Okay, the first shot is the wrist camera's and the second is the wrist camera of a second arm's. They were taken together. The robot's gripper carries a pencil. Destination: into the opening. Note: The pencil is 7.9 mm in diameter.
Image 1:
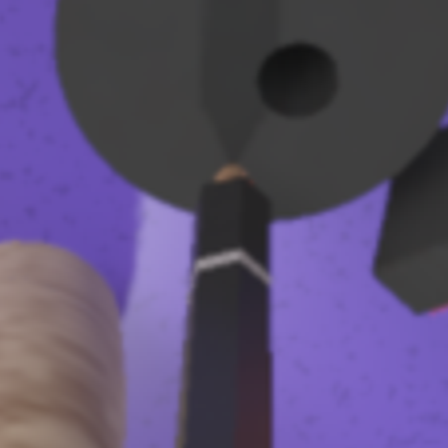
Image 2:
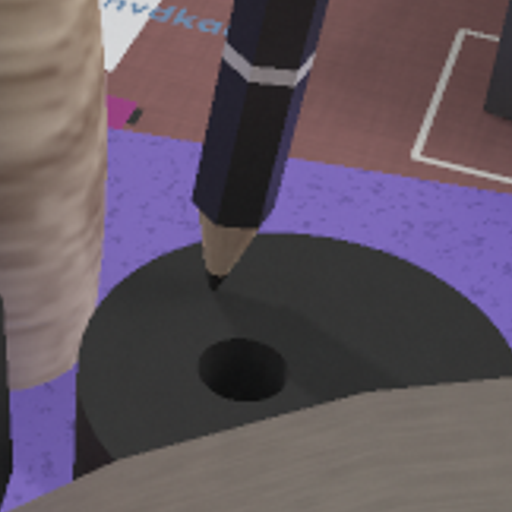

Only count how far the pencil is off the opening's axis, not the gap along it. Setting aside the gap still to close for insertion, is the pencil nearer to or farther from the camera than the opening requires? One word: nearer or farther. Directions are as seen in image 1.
farther
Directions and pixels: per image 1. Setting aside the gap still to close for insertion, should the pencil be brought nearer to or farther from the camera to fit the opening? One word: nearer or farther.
nearer
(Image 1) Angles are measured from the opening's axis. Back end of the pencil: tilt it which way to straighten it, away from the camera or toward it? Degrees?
Away from the camera, 4.5°
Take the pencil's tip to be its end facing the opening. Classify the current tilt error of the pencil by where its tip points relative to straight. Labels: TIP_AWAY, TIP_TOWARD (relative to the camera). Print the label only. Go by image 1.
TIP_AWAY
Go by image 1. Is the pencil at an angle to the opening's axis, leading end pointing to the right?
Yes
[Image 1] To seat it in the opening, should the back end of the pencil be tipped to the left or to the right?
right
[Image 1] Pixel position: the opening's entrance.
x=298, y=80
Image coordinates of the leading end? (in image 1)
x=233, y=165
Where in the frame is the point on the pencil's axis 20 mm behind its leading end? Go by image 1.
x=230, y=258
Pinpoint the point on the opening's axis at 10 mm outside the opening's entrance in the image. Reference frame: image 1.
x=306, y=127
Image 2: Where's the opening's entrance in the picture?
x=243, y=369
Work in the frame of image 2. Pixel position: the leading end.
x=213, y=287
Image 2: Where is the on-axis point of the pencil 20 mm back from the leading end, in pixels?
x=253, y=116
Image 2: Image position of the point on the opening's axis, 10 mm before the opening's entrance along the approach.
x=254, y=286
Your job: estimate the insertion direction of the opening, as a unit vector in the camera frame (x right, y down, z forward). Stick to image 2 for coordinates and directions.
[-0.08, 0.73, 0.67]
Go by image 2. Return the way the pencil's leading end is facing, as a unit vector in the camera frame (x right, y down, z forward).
[-0.18, 0.72, 0.67]
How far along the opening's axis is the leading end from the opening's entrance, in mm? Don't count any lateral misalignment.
0 mm
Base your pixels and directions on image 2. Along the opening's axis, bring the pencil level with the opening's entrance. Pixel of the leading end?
x=212, y=289
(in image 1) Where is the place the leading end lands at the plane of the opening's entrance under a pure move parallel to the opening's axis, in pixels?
x=233, y=164
